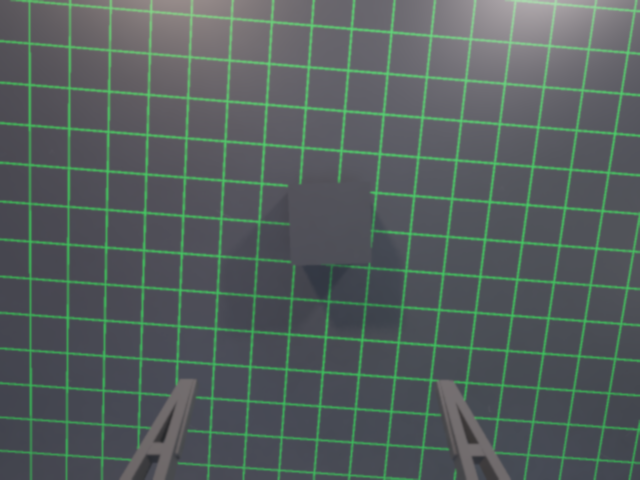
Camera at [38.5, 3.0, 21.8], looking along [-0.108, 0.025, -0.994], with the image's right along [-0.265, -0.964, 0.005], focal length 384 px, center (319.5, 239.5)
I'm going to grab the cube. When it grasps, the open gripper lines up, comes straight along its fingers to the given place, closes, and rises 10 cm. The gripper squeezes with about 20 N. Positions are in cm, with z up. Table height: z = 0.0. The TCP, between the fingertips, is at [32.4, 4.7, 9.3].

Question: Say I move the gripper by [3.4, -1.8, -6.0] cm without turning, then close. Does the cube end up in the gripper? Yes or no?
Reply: Yes

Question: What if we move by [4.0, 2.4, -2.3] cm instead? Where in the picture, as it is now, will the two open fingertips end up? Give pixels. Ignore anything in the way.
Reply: [126, 274] and [333, 276]

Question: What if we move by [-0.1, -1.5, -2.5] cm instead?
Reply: [254, 345] and [453, 346]

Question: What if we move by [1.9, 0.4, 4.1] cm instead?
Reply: [99, 395] and [452, 397]

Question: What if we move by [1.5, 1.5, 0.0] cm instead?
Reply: [141, 351] and [380, 353]
